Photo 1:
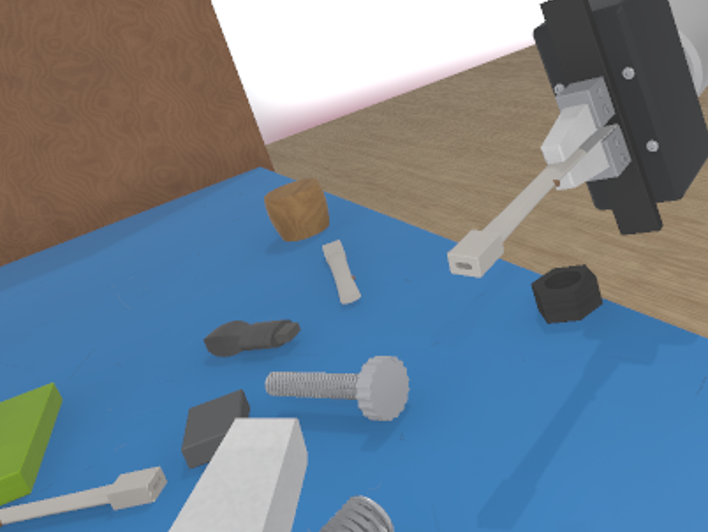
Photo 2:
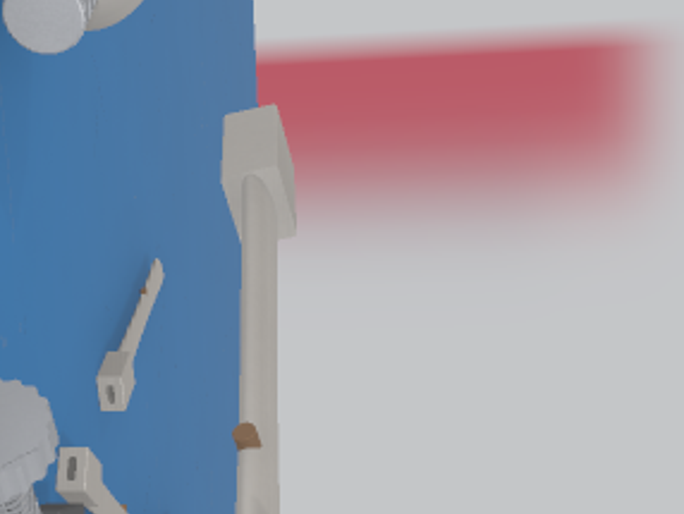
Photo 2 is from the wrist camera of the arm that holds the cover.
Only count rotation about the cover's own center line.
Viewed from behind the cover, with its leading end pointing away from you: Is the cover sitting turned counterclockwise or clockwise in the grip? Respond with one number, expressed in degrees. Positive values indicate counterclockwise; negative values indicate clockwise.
14
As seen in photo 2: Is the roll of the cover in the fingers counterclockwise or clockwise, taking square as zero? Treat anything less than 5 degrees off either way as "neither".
counterclockwise
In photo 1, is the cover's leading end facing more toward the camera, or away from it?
toward
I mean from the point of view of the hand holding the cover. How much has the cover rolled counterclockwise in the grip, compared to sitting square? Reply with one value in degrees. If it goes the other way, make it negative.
14
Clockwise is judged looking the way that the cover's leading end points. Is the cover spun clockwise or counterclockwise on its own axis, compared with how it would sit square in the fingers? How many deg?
counterclockwise, 14 degrees
